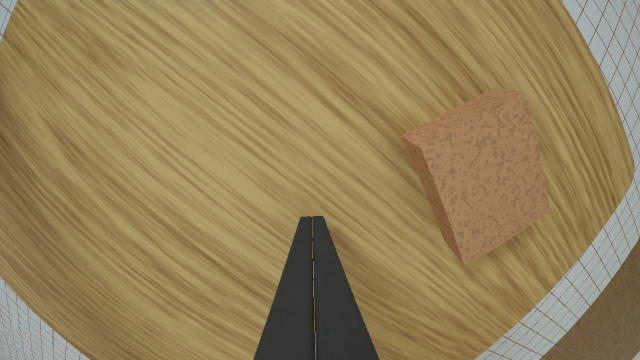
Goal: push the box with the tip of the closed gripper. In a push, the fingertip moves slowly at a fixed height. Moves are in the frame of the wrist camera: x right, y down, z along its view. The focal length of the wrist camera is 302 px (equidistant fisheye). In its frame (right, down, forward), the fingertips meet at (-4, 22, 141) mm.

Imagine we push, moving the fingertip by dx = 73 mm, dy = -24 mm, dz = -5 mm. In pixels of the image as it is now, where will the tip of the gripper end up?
(461, 177)

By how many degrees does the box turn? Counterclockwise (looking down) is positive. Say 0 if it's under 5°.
0

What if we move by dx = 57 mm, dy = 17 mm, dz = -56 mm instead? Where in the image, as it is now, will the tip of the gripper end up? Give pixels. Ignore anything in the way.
(481, 298)

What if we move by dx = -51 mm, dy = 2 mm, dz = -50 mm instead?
(158, 252)

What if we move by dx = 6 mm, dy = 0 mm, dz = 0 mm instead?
(324, 227)
